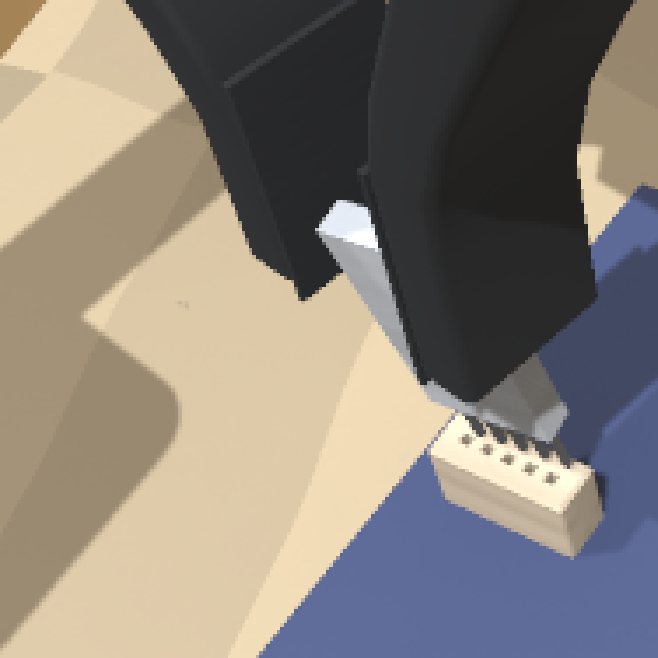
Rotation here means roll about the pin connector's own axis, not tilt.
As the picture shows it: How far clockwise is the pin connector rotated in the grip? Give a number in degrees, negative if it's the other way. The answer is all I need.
-13
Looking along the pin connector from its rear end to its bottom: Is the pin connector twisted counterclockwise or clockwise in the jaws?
Counterclockwise
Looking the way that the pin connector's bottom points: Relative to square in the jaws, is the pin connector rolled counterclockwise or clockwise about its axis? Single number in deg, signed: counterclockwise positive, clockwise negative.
13
